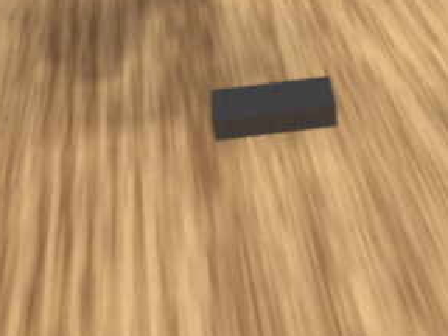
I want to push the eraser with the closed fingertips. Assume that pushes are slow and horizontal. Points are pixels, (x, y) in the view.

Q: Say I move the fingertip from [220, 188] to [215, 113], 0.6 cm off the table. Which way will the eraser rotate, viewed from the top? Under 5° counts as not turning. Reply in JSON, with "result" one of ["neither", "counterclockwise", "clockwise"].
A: {"result": "clockwise"}
